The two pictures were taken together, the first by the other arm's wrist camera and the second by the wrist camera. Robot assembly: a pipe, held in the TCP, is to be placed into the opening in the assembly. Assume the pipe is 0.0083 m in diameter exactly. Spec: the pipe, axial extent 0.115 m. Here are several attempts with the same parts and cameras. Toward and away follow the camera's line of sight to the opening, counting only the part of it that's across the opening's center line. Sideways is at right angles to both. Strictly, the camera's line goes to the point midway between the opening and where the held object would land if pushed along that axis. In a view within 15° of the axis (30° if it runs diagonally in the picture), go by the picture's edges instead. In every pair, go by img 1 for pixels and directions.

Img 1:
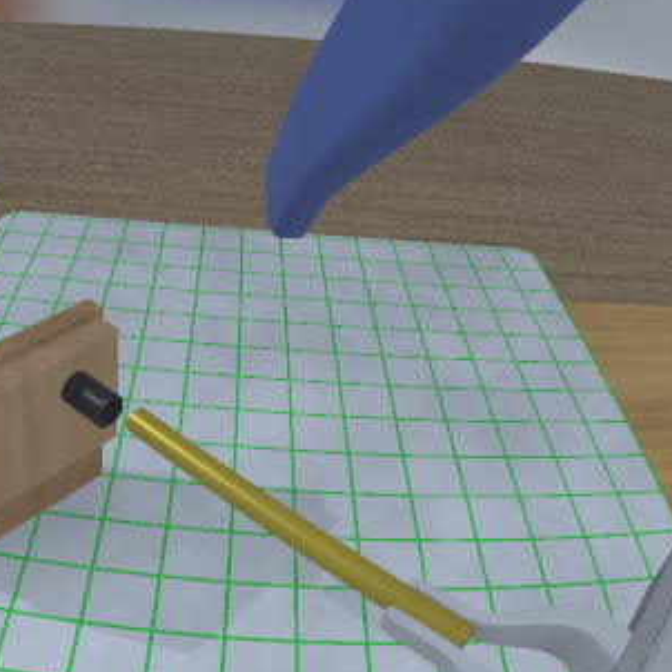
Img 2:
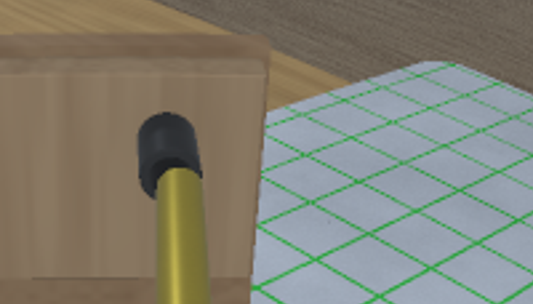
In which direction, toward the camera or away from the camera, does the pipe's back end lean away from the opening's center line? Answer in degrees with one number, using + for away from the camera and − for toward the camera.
-2

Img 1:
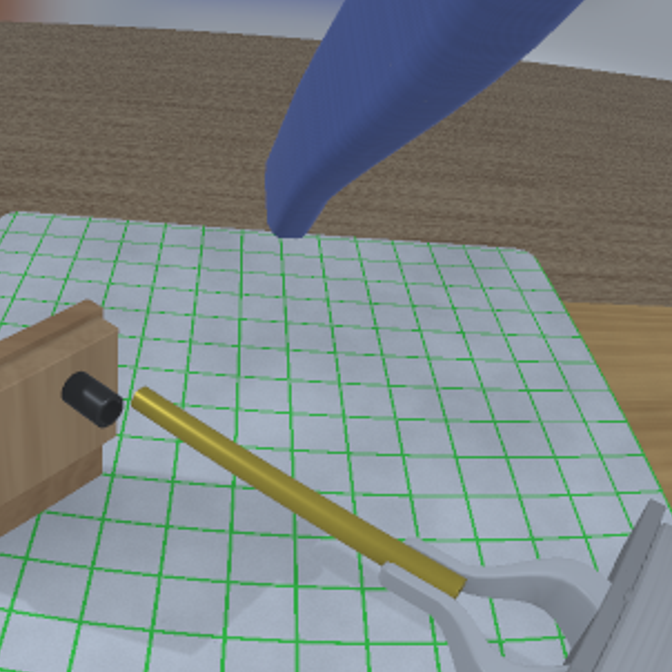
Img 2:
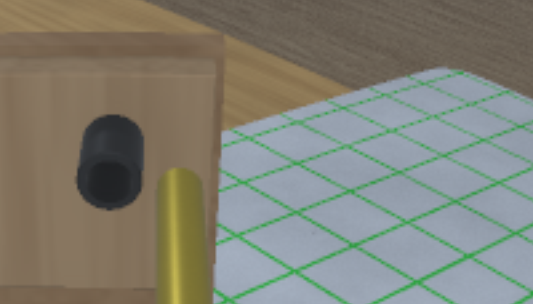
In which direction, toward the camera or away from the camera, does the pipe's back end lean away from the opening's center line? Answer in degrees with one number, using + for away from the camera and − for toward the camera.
0

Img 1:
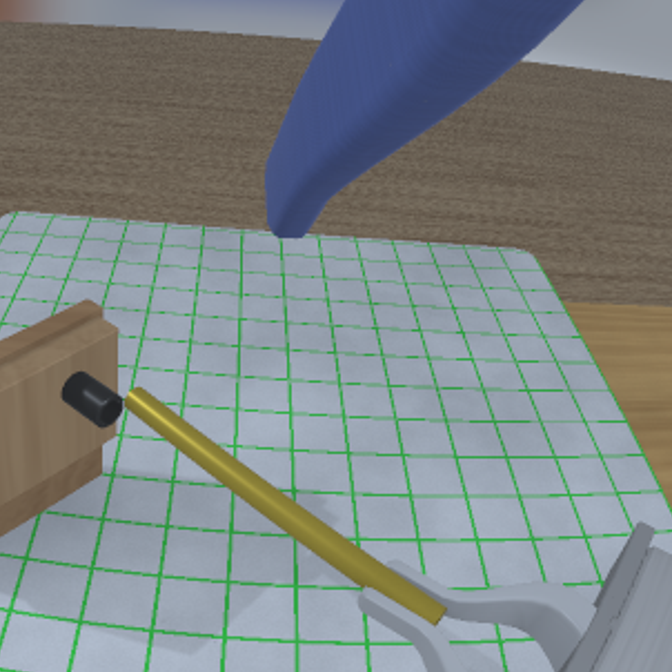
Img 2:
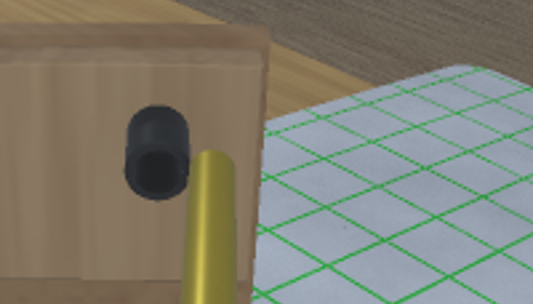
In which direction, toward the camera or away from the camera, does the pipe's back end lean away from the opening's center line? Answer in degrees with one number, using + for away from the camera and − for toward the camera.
0

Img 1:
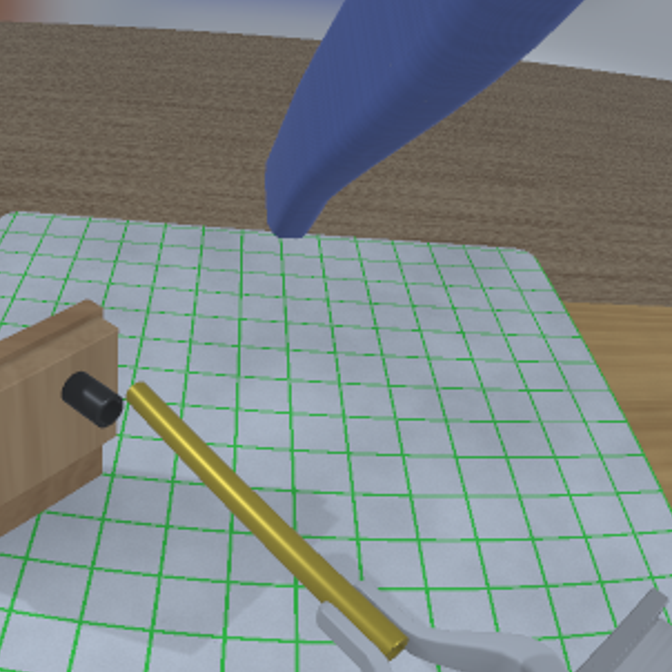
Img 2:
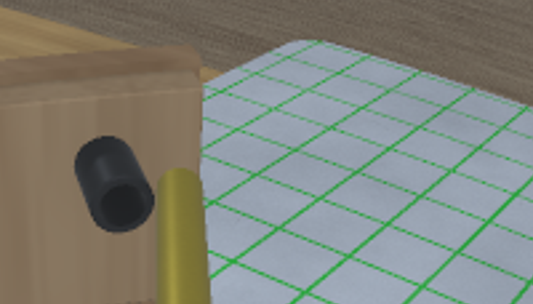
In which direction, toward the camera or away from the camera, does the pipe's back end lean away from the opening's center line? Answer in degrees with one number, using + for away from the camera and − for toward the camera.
-10

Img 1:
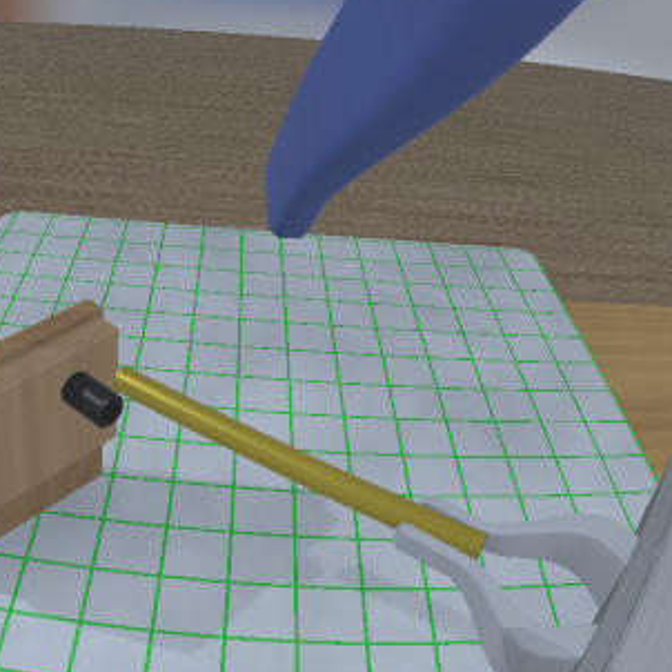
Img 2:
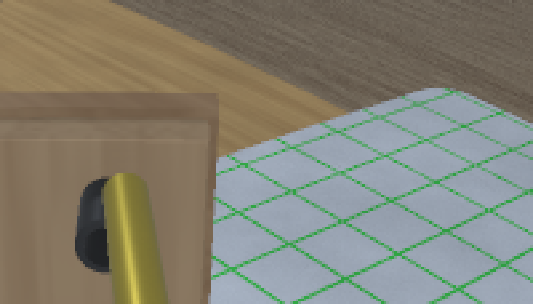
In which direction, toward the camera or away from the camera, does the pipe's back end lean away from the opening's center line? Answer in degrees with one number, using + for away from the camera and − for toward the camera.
2

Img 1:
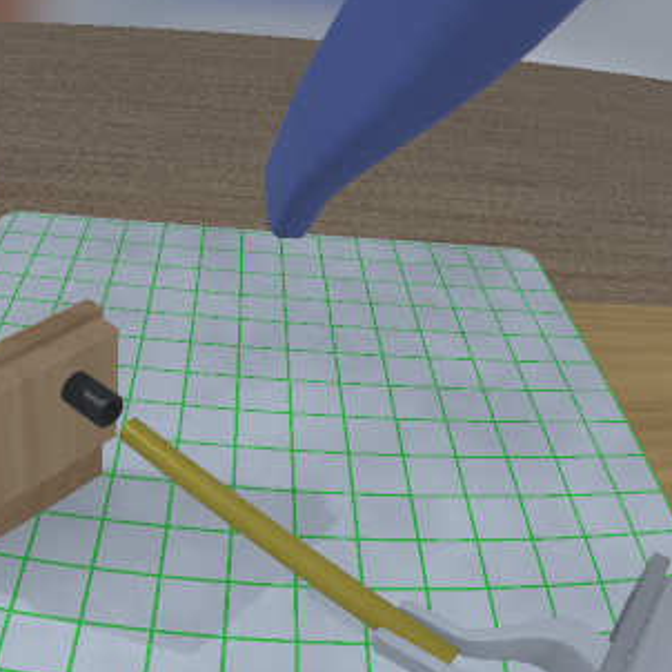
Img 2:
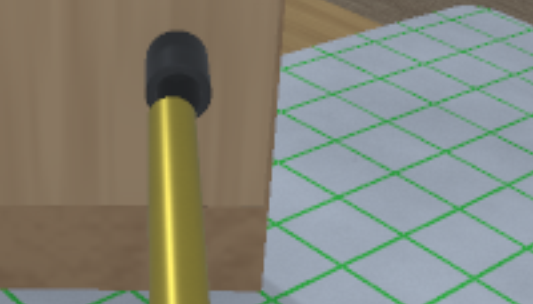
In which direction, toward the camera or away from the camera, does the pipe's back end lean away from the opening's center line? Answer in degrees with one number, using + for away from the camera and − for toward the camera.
5
